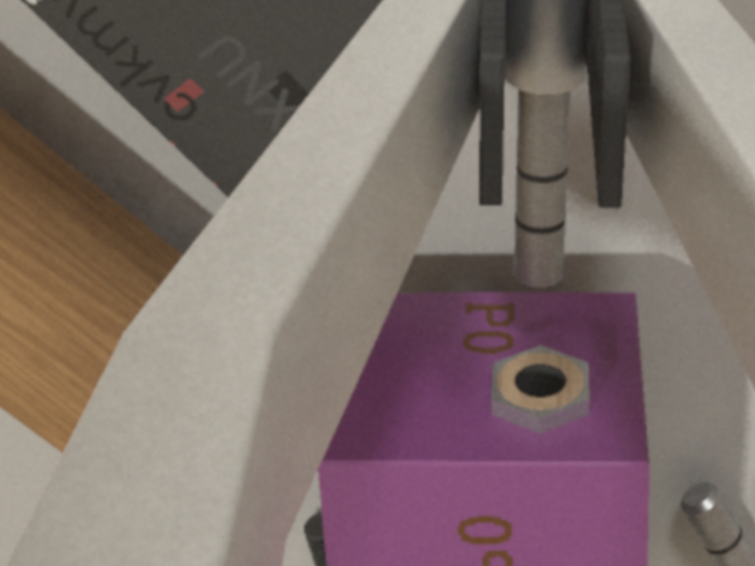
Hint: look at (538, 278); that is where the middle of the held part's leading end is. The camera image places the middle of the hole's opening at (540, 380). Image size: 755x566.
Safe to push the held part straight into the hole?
No. Tilt the held part's rear end 2° to the left, pivoting on its tip. Shift the held part 9.7 mm nearer to the camera. Then guide it straight in.
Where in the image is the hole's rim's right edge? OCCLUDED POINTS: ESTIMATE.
(566, 380)
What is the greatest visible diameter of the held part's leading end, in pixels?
34
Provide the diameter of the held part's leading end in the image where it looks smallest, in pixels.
20
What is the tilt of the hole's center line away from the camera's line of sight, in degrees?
51
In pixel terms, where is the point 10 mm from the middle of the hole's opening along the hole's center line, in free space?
(539, 316)
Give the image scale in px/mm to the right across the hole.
8.0
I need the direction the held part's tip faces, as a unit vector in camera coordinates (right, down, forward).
[-0.01, 0.90, 0.45]
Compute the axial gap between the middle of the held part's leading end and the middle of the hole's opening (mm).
8.5
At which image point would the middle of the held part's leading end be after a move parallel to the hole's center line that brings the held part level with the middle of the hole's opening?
(539, 331)
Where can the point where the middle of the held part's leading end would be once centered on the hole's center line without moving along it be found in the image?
(539, 325)
